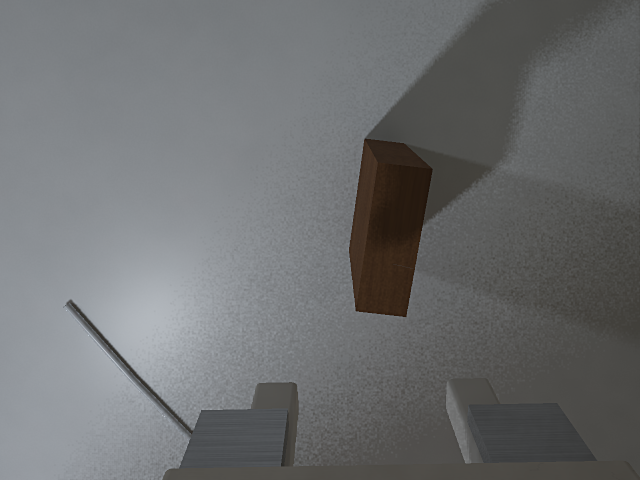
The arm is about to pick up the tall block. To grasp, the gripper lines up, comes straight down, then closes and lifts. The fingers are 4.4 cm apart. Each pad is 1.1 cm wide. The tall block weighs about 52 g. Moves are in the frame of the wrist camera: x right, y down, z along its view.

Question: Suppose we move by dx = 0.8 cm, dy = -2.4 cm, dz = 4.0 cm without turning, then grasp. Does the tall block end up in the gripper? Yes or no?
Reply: No

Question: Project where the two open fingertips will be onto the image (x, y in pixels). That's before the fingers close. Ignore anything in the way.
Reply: [324, 299] and [442, 296]
